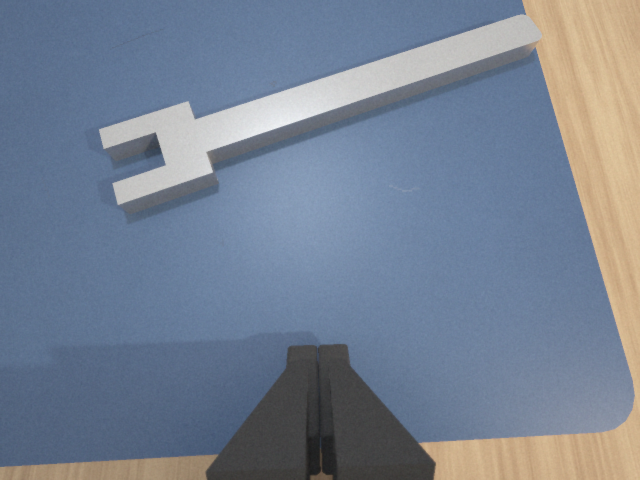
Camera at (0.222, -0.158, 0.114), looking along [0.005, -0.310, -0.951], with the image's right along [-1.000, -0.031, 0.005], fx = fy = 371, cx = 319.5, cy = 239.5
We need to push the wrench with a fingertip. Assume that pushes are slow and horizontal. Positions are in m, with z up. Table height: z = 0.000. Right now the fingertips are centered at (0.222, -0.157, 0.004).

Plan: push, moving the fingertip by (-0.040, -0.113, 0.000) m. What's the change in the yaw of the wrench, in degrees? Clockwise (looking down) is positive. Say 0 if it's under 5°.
-12

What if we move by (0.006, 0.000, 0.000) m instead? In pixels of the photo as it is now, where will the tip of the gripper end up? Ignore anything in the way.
(295, 361)

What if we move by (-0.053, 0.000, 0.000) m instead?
(507, 368)

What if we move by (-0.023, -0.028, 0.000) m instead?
(395, 268)
